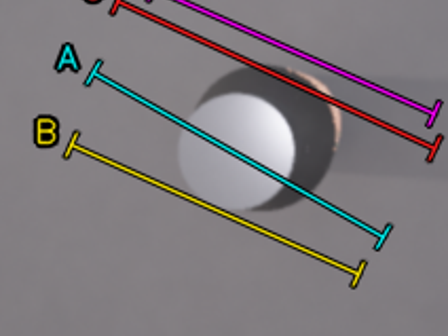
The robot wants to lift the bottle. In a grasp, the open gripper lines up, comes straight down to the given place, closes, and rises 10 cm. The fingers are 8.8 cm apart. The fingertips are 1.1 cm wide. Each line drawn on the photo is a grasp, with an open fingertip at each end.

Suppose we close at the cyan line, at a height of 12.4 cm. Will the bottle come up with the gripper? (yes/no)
yes
